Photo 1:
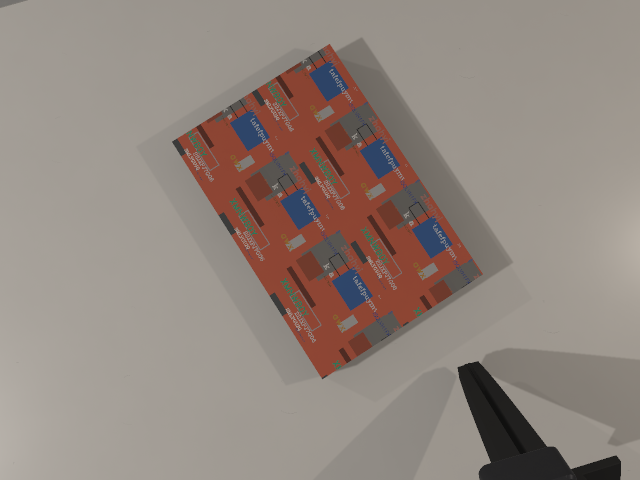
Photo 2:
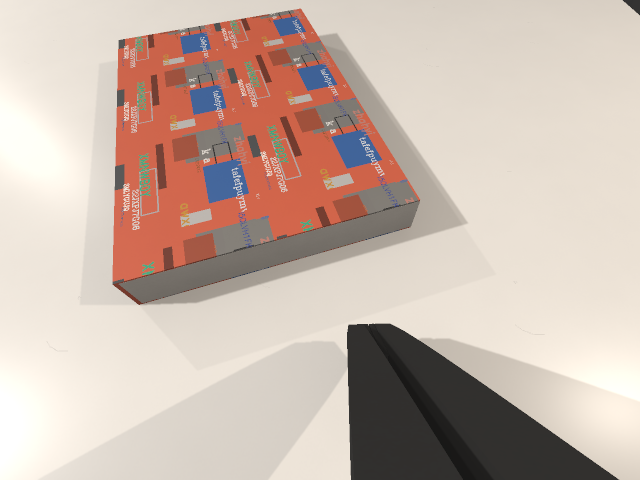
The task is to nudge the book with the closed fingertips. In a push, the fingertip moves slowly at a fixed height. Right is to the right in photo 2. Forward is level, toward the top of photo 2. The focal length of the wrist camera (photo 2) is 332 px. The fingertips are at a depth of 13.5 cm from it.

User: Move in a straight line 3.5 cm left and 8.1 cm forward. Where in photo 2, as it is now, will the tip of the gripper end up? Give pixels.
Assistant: (291, 188)

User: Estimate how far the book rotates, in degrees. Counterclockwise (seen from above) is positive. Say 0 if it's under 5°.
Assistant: 0
